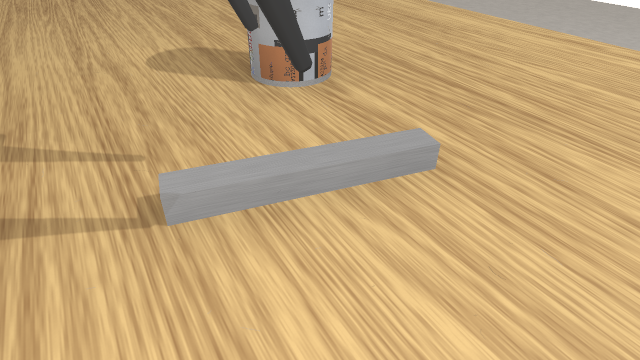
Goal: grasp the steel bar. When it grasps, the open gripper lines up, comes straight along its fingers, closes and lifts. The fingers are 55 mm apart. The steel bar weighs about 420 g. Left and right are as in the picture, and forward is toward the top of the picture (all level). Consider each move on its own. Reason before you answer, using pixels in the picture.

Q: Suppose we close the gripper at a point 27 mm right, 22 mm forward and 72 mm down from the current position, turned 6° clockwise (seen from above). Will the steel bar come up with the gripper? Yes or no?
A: Open fingertips: (318, 143) and (354, 195)
Their height above the table: 9 mm
Way in: clear.
The fingers overlap it by 10 mm from their tips.
Width at the pads: 20 mm
Once gripped, the pads press on it head-on.
Weight: about 420 g
Center of mass: (309, 171)
The pads can hold that.
Answer: Yes

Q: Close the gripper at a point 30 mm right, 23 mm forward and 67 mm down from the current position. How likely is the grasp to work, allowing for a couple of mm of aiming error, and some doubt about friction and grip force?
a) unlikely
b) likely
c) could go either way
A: Open fingertips: (318, 136) and (365, 185)
Their height above the table: 14 mm
Way in: clear.
The fingers overlap it by 5 mm from their tips.
Width at the pads: 21 mm
Once gripped, the pads press on it about 5° from head-on.
Weight: about 420 g
Center of mass: (309, 171)
The pads can hold that.
Answer: b
